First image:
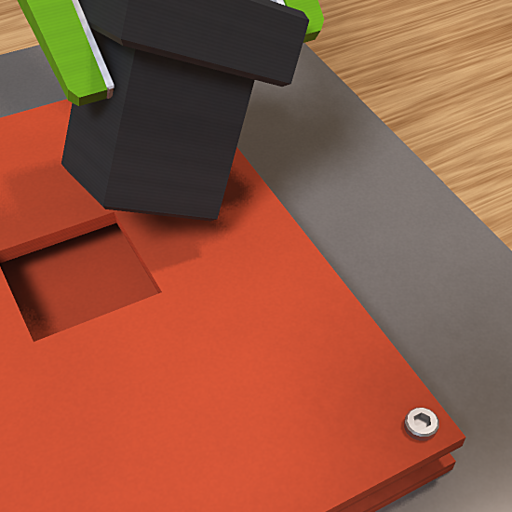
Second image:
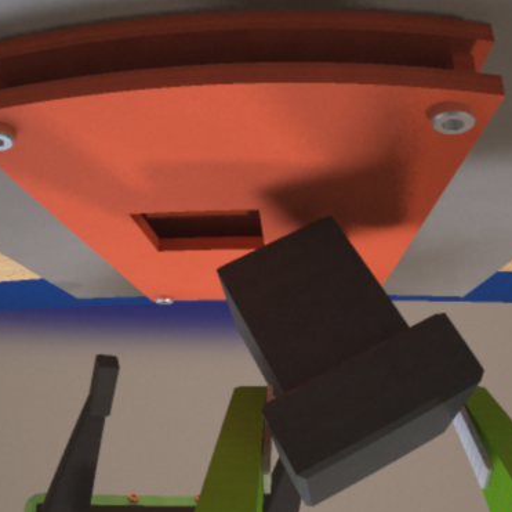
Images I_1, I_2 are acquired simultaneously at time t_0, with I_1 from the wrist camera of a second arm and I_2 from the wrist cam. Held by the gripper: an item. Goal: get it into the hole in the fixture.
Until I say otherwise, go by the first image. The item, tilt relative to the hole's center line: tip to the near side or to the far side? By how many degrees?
23° to the near side
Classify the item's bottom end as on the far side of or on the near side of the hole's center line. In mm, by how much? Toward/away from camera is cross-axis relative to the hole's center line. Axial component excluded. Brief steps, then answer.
The first image: tip at (137, 195), hole at (76, 272)
The second image: tip at (278, 271), hole at (202, 232)
Let g be the gap along the axis, d the offset away from the first image's camera, and s the offset to the right in the first image
s ≈ 14.8 mm
In the first image it looks 11.3 mm out along the axis: 0.69 g + 0.72 d - 0.05 s = 11.3
In the second image it looks 7.2 mm out along the axis: 0.95 g - 0.32 d + 0.01 s = 7.2
Solving: g = 9.9 mm, d = 7.3 mm
=> 7.3 mm to the far side
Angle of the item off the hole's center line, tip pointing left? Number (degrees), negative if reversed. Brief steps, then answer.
Tip at (137, 195)
30 mm back along its center line: (173, 36)
If it were straight, that would be at (111, 55)
The difference has a component of 71.4 px right
At about 5.89 px/mm, that's 71.4 / 5.89 = 12.1 mm
Its rear end leans asin(12.1 / 30) = 24° that way, so its tip points left
=> 24
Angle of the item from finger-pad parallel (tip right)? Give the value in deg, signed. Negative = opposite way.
-28
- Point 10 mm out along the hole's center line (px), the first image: (65, 235)
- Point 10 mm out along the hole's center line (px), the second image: (201, 278)
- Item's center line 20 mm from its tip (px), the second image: (328, 354)
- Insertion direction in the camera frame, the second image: [0.00, -1.00, 0.08]
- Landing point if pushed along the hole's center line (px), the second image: (278, 224)
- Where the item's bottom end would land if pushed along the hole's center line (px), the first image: (144, 231)
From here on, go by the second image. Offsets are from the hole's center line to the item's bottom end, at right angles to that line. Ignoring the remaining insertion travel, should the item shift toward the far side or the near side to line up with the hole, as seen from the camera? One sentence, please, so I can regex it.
It should shift toward the far side.
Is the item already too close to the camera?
Yes
